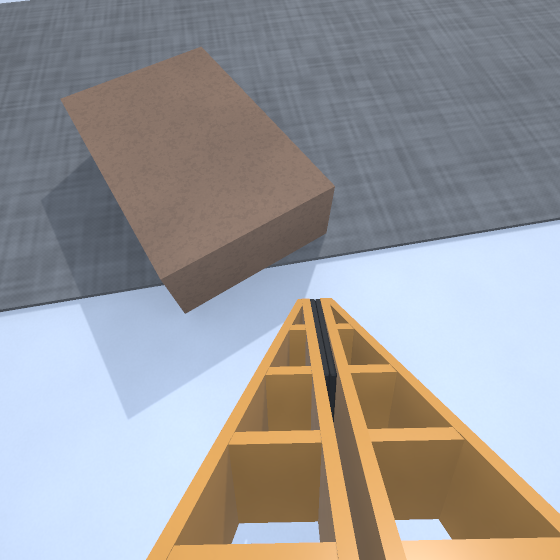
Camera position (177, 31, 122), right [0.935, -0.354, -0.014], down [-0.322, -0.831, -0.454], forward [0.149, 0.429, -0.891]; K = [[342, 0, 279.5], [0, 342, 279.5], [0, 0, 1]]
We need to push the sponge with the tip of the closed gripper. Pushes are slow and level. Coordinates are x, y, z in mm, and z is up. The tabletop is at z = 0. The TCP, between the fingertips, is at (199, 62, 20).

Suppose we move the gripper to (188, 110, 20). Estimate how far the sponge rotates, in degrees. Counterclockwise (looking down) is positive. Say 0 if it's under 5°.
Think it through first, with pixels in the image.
The push goes from (314, 322) to (235, 217).
In the image, it goes mostly up.
The center of mass is at (194, 166). Projected to the push's height, it's at (190, 155).
The push's line passes through the center of mass.
Pushing up, through the center of mass, slides it with almost no turn.
Answer: 0
